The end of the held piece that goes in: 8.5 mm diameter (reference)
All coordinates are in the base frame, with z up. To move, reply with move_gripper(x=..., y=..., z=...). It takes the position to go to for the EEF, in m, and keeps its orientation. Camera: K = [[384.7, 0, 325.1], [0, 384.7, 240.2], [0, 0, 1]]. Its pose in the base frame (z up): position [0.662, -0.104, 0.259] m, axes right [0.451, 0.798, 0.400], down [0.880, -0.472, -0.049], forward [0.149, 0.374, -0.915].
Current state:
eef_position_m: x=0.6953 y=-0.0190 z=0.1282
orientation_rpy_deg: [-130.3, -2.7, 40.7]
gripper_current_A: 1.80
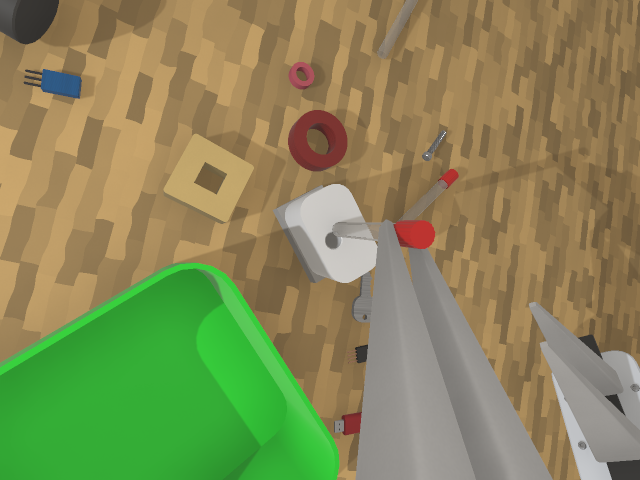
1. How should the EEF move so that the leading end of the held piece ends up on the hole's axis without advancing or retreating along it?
move_gripper(x=0.6996, y=-0.0243, z=0.1275)
